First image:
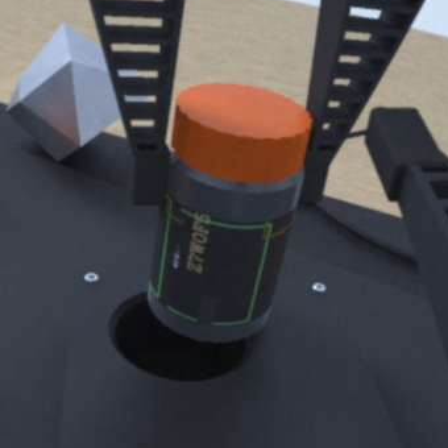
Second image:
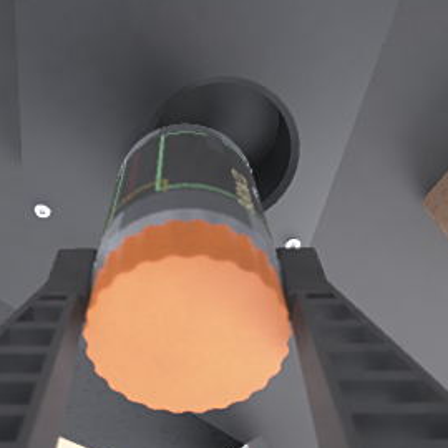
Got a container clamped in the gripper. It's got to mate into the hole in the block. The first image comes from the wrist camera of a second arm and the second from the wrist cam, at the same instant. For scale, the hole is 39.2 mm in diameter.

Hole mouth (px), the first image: (181, 331)
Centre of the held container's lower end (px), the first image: (208, 305)
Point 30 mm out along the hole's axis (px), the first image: (194, 245)
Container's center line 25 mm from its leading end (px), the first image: (221, 237)
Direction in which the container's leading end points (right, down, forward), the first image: [-0.10, 0.88, 0.46]
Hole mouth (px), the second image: (220, 158)
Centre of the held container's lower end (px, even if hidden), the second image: (185, 188)
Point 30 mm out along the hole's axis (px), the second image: (228, 211)
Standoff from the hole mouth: 3.4 mm
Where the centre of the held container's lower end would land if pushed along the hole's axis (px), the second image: (185, 183)
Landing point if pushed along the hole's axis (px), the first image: (206, 313)
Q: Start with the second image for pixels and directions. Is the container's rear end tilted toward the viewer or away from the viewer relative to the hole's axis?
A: Toward
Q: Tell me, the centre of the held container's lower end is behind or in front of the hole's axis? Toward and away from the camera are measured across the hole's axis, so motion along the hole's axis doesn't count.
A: Behind
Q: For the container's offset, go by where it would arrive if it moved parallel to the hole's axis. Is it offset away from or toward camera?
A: Away
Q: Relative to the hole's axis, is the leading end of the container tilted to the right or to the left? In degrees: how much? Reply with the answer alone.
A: Left, 0.4 degrees
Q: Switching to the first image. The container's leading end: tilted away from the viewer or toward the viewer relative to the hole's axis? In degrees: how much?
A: Away, 2.7 degrees
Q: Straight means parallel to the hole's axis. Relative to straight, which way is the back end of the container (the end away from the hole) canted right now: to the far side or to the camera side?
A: Camera side
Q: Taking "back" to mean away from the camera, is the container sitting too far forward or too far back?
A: too far back
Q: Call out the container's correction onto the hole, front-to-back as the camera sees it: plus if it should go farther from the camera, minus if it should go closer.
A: -10.4 mm
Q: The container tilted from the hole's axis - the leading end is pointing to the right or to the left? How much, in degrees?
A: Left, 0.8 degrees
